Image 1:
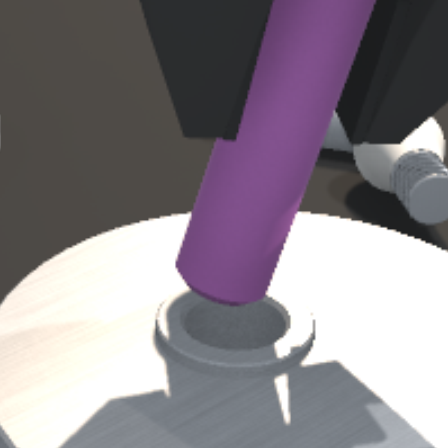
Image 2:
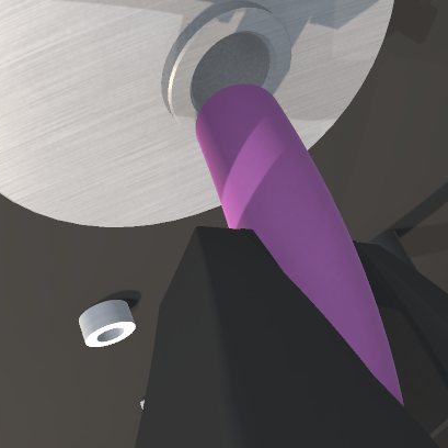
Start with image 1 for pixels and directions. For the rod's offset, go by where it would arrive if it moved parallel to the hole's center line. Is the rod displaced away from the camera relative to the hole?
Yes
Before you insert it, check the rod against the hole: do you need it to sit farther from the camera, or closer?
Closer
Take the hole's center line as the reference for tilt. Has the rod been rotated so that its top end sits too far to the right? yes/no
yes
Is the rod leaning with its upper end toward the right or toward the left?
Its upper end is leaning toward the right.
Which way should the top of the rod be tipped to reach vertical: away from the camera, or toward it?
toward
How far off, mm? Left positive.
3.1 mm
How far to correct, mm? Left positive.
-3.1 mm
